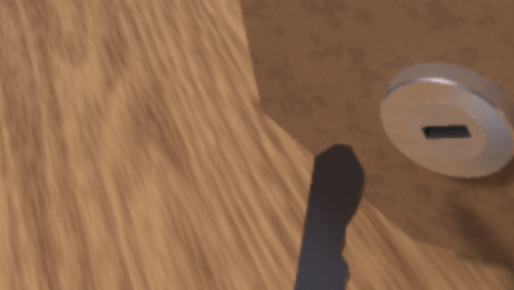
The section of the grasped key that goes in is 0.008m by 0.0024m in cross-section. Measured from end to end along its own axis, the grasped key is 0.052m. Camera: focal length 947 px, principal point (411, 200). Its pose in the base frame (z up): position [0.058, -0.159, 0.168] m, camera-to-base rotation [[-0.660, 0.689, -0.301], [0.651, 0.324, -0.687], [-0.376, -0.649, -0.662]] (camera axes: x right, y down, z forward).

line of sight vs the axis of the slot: 51 deg
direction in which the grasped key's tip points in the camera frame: [0.03, -0.70, 0.71]
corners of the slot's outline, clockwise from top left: (420, 126), (466, 124), (472, 137), (426, 138)
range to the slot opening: 16.1 cm

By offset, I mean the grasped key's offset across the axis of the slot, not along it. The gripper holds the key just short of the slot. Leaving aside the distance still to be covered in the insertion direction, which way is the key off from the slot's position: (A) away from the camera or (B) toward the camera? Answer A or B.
B
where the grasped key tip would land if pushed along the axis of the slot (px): (374, 85)

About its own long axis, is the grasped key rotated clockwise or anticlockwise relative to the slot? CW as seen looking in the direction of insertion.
clockwise
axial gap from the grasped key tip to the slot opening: 14.6 mm

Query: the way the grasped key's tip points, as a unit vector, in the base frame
[-0.72, -0.69, -0.02]

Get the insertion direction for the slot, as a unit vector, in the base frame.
[-0.90, -0.43, 0.00]
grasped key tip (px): (342, 150)

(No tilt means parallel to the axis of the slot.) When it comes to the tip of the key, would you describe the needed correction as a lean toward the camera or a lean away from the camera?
Toward
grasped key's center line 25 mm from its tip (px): (327, 270)
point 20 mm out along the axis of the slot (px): (408, 223)
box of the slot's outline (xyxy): [420, 124, 472, 138]

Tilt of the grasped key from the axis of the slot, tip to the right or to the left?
left
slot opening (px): (446, 131)

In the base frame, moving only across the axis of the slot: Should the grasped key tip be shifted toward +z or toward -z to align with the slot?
-z
